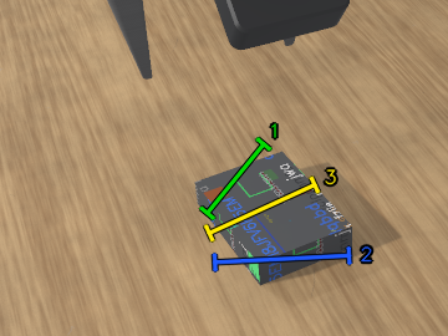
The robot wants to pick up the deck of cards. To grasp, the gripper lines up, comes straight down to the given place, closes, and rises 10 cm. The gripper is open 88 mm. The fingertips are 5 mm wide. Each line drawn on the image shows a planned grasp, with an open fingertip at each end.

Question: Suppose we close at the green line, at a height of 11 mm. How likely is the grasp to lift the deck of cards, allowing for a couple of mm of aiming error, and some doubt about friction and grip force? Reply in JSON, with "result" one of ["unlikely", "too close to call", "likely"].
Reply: {"result": "unlikely"}
